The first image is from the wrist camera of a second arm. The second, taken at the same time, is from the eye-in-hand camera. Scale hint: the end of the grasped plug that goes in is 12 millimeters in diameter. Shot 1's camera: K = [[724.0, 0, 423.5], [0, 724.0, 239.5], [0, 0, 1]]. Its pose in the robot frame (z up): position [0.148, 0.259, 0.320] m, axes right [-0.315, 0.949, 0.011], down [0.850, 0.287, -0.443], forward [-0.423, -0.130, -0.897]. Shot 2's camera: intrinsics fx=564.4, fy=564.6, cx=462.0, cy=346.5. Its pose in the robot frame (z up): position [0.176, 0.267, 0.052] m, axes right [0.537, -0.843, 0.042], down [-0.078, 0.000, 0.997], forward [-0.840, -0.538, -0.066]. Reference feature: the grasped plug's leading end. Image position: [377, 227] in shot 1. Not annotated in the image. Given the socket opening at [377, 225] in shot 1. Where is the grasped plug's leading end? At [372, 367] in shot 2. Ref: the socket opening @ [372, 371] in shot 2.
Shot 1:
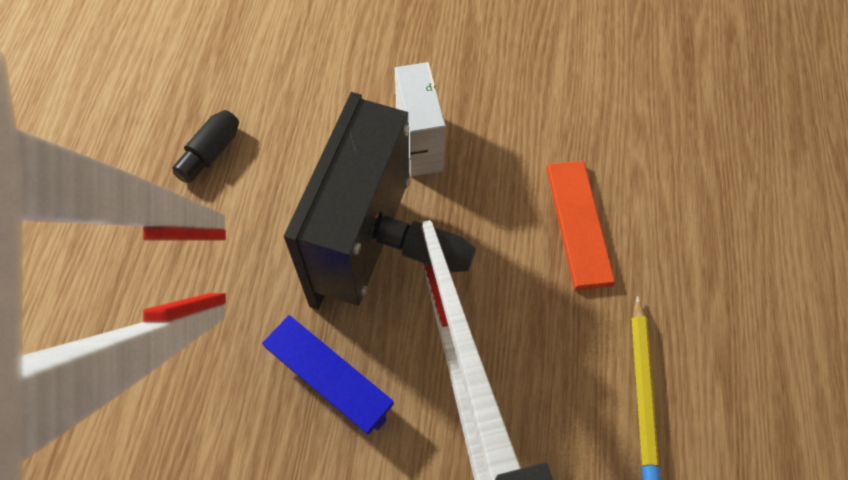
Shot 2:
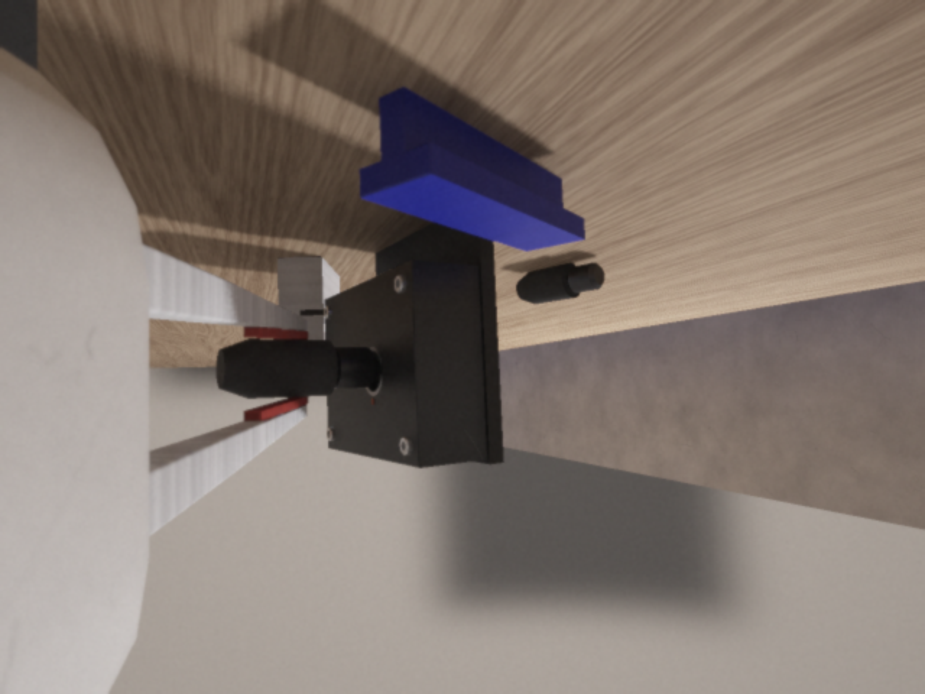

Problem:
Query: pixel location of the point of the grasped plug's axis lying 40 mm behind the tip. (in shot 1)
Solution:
[466, 257]
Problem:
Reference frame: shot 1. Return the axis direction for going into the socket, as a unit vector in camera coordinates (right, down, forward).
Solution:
[-0.95, -0.29, 0.13]
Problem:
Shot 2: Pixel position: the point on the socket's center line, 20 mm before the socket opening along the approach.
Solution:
[306, 373]
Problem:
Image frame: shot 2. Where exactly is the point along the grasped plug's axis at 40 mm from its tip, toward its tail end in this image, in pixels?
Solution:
[230, 368]
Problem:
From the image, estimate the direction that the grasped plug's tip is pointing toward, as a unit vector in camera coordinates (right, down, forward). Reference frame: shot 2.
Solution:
[0.82, 0.01, 0.57]
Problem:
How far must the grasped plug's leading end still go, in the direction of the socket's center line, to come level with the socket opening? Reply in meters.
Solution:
0.000 m
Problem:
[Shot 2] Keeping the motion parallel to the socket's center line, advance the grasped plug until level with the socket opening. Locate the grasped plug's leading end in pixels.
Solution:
[373, 367]
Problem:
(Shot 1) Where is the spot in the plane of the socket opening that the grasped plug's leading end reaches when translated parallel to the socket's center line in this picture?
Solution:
[377, 227]
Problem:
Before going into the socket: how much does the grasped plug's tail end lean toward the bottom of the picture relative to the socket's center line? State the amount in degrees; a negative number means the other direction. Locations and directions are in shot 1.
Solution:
+2
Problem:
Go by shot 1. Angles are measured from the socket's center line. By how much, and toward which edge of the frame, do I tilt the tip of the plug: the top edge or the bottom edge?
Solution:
2° toward the bottom edge
